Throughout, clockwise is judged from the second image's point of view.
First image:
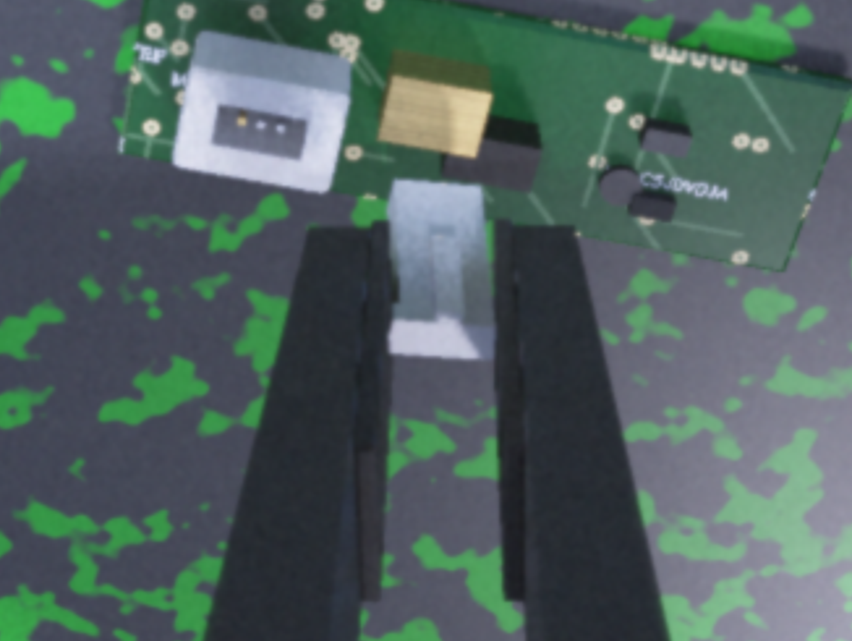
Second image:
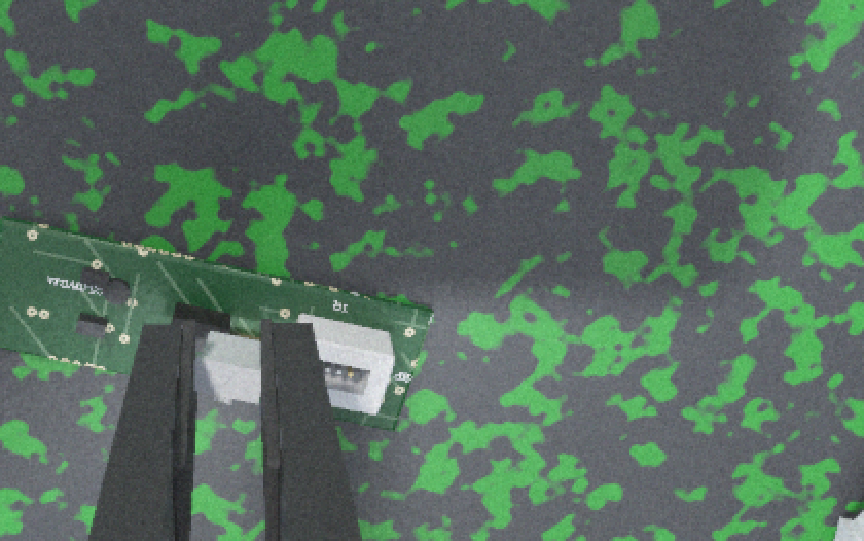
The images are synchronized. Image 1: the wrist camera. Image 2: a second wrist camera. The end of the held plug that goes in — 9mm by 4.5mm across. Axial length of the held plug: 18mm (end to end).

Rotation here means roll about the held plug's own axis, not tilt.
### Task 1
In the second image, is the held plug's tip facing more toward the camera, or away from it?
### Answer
Away

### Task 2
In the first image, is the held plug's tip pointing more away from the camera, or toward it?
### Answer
Away

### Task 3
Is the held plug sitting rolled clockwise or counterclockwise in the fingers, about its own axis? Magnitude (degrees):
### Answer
Clockwise, 11°
